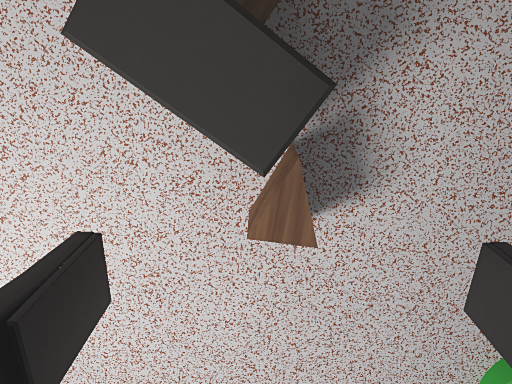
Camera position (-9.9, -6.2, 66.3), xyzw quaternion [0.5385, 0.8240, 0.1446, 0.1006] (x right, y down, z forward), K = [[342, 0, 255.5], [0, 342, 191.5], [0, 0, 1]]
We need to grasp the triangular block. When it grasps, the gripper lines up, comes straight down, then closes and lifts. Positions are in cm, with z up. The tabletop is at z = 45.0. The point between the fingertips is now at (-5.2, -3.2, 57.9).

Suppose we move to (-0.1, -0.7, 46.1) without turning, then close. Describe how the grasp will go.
The fingers miss it, and close on air.
